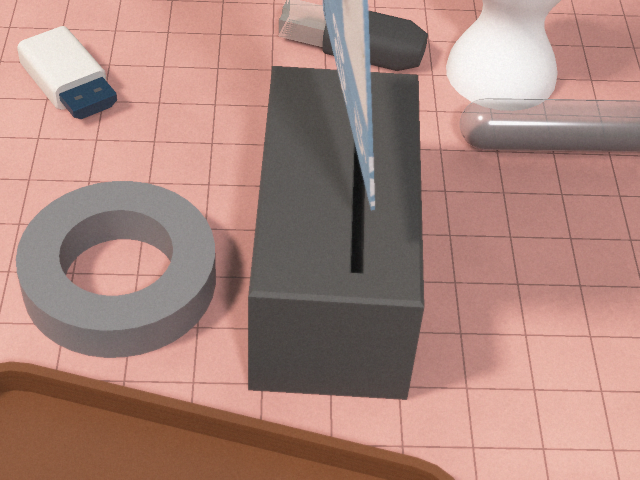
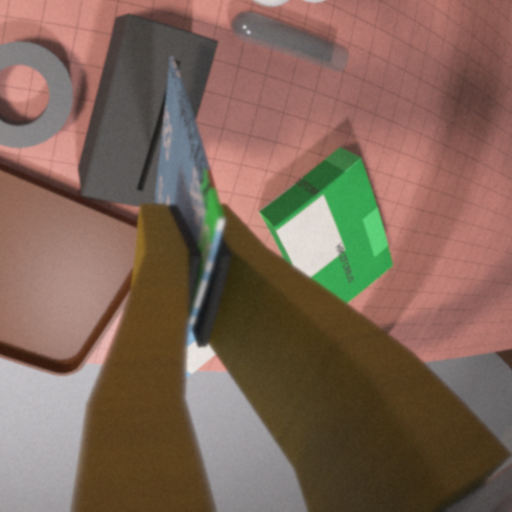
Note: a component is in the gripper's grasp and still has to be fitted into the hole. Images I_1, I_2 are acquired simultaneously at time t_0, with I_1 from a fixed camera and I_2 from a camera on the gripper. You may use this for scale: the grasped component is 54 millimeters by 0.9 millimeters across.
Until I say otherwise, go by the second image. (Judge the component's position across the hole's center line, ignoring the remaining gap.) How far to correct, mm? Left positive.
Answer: -3 mm

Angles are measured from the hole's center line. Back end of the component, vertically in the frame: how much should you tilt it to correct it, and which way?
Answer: 14°, up

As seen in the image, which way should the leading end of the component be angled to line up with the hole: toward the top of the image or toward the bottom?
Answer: bottom

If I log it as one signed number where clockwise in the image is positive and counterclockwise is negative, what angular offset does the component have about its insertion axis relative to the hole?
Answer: -13°

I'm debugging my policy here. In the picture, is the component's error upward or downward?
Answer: Upward

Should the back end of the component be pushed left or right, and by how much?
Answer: Right, 9°

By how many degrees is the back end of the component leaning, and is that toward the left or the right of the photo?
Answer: 9°, toward the left.

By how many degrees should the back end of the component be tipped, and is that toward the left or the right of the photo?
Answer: 9°, toward the right.
